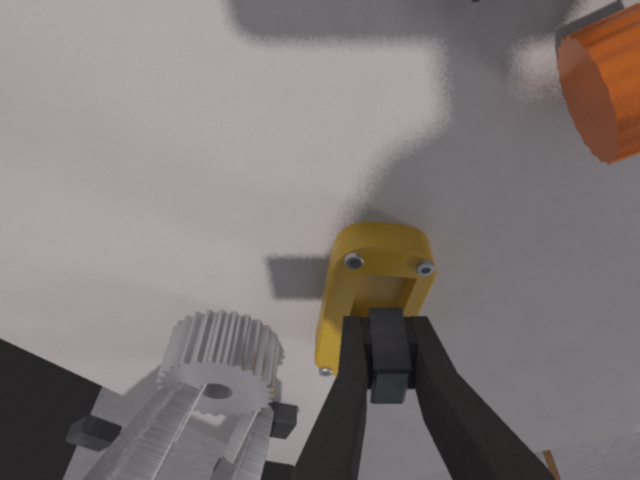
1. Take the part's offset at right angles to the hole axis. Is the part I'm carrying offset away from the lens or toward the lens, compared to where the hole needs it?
It's offset toward the lens.

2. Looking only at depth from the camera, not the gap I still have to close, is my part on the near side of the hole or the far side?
It's on the near side.

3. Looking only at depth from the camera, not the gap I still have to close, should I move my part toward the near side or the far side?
Toward the far side.

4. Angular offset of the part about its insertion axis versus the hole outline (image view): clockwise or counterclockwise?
counterclockwise

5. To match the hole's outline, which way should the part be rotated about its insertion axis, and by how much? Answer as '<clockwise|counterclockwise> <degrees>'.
clockwise 9

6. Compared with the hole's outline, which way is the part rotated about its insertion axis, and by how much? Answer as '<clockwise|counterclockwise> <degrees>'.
counterclockwise 9
